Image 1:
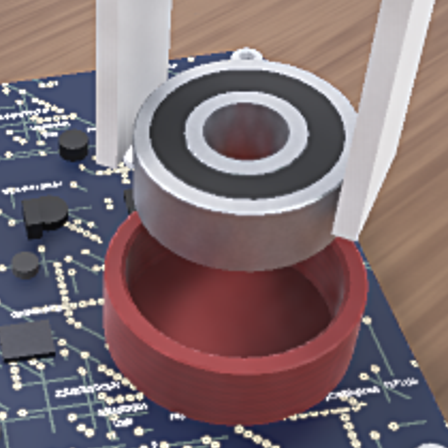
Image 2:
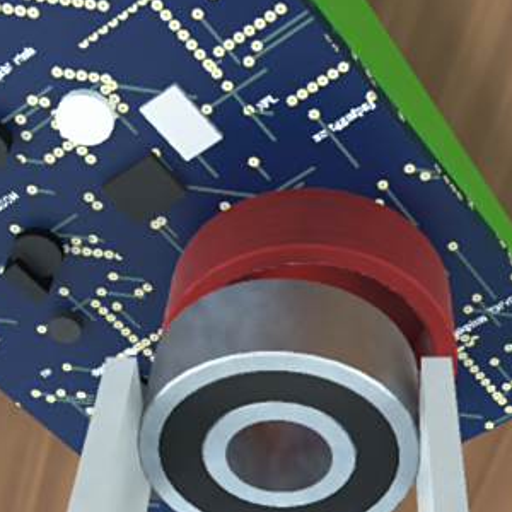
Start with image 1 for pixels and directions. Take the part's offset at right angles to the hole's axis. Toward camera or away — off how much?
7.9 mm away from the camera.

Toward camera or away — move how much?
7.9 mm toward the camera.

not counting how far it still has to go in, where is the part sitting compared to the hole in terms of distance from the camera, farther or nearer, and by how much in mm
farther, 7.9 mm

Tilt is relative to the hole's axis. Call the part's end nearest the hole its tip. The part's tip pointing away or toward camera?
away

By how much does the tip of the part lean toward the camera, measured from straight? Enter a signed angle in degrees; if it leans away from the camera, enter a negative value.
-2°
